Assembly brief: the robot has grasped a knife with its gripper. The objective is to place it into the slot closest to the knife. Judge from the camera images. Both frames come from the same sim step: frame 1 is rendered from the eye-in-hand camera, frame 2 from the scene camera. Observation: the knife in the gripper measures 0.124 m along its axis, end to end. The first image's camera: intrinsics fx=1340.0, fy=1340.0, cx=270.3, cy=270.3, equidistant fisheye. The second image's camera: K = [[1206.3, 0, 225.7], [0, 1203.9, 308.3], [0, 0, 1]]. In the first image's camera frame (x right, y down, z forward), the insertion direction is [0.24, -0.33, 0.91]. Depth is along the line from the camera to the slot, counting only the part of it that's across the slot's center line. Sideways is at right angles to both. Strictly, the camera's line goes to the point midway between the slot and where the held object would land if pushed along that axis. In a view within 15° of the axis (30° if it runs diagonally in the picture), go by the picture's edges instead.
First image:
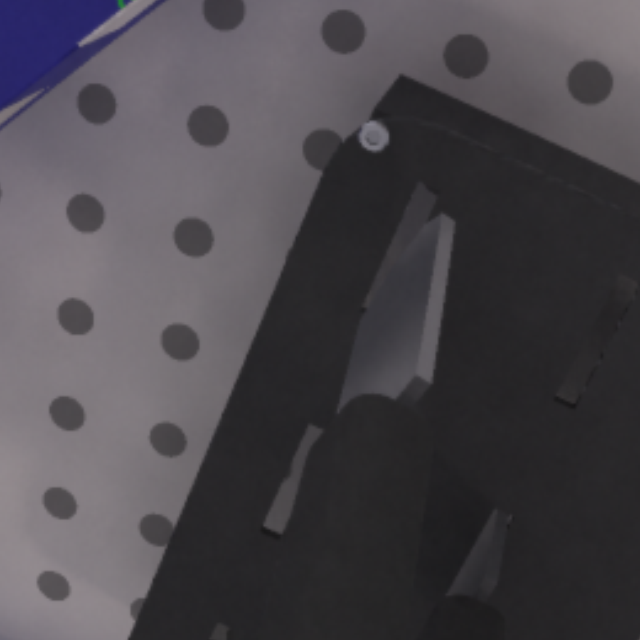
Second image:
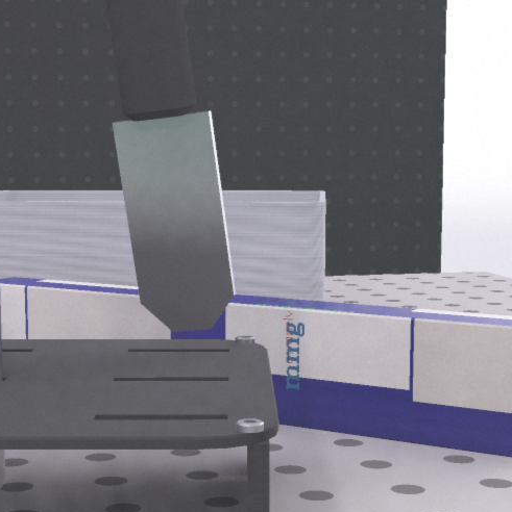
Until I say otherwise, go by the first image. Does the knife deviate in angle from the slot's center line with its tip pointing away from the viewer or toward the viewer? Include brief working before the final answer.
If it were straight, the knife would be seen about 20° from end-on
It's seen about 28° from end-on
Its back end leans 28 - 20 = 8° away from the viewer, so its tip points toward the viewer
=> toward
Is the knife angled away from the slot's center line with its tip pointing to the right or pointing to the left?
left
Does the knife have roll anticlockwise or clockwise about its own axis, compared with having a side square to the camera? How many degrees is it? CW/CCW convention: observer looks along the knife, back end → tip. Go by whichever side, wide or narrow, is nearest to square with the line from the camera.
clockwise, 23 deg
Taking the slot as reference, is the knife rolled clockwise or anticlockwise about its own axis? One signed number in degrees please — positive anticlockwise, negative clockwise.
-11
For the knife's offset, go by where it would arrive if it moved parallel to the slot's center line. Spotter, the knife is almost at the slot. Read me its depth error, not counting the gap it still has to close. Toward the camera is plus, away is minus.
+3.5 mm
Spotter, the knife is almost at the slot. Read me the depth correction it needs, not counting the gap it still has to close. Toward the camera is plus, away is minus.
-3.5 mm
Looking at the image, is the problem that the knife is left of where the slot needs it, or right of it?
It's right of it.
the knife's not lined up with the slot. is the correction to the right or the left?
to the left
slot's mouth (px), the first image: (399, 252)
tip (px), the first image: (411, 248)
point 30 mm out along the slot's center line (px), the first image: (367, 318)
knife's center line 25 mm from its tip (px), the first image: (394, 329)
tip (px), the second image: (192, 329)
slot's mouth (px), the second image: (178, 350)
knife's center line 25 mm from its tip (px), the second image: (177, 230)
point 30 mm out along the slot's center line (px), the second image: (177, 229)
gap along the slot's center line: 5.4 mm
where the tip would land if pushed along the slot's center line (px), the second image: (192, 351)
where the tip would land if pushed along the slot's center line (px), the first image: (415, 237)
